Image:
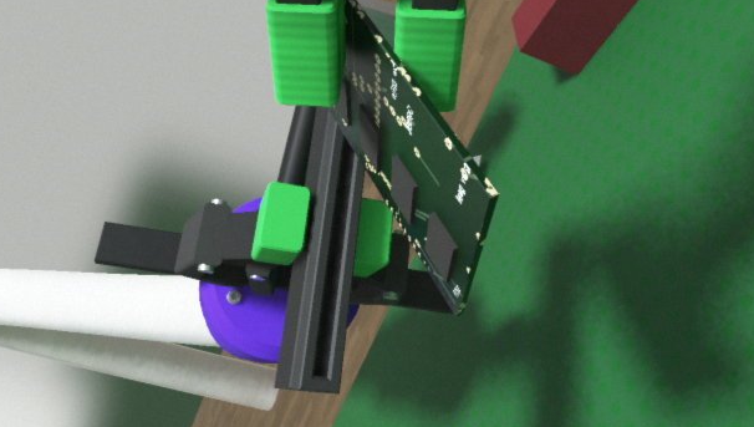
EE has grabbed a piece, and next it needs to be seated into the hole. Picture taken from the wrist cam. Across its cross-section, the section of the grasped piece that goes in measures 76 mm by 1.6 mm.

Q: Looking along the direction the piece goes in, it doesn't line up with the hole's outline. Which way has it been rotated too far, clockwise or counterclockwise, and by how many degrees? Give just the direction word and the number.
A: counterclockwise 31
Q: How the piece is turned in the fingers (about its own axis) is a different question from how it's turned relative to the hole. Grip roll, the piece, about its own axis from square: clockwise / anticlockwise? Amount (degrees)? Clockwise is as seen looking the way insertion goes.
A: 31° anticlockwise
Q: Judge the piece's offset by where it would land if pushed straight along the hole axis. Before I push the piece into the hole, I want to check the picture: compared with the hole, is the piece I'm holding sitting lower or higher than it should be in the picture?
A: higher
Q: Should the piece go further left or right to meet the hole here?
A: left
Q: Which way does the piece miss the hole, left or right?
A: right
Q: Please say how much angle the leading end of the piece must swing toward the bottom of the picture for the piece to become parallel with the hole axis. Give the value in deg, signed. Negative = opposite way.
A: -15
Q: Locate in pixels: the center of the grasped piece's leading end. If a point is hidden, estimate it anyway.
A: [371, 174]
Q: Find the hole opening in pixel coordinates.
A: [342, 210]
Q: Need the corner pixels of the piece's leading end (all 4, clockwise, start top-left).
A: [303, 70], [309, 67], [458, 307], [451, 310]
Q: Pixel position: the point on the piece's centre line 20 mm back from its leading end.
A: [371, 122]
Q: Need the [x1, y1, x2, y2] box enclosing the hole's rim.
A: [314, 71, 365, 376]
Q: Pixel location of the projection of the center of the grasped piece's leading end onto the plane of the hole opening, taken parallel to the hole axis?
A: [349, 190]
